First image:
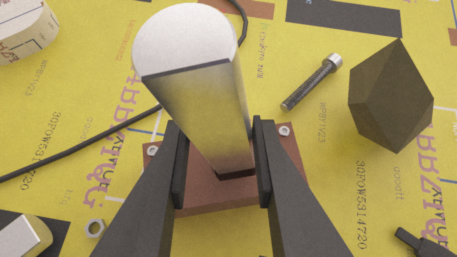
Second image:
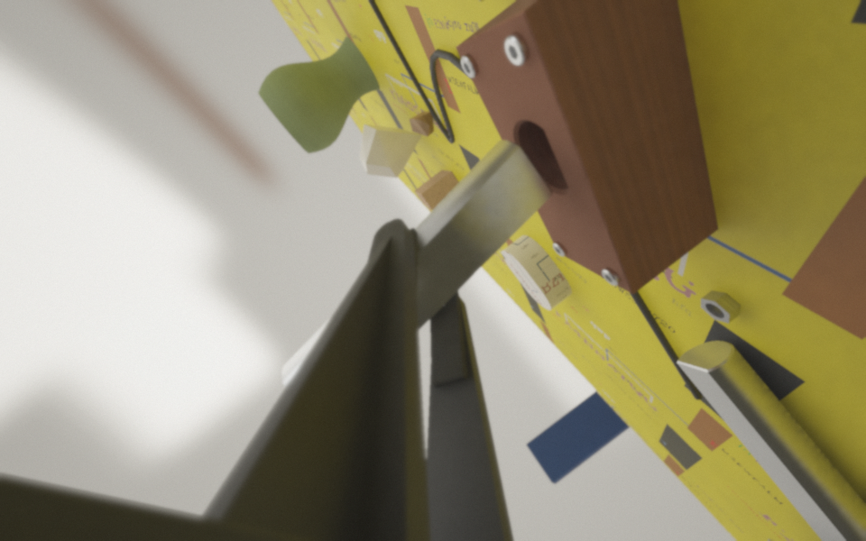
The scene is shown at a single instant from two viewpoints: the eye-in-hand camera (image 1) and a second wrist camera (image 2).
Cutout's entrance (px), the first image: (235, 165)
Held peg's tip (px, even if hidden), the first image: (234, 159)
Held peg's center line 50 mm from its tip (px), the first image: (217, 121)
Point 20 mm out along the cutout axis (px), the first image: (237, 153)
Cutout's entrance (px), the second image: (541, 159)
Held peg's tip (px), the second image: (526, 167)
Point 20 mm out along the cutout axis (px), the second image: (483, 203)
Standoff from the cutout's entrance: 4.0 mm
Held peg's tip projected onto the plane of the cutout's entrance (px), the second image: (537, 158)
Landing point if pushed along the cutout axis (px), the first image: (234, 161)
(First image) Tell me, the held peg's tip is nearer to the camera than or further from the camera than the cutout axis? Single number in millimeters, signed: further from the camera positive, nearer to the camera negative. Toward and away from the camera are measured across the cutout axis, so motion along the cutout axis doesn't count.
1.9
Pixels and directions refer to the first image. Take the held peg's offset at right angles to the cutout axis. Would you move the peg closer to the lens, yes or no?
Yes
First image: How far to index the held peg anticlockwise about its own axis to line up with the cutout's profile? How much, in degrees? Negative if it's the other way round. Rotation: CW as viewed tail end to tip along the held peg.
1
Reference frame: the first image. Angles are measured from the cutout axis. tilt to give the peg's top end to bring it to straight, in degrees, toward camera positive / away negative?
-4°
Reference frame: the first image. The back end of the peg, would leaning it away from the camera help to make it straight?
Yes
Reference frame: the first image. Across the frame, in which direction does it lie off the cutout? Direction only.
left
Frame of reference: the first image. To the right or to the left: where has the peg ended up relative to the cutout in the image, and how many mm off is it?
To the left, 0.8 mm
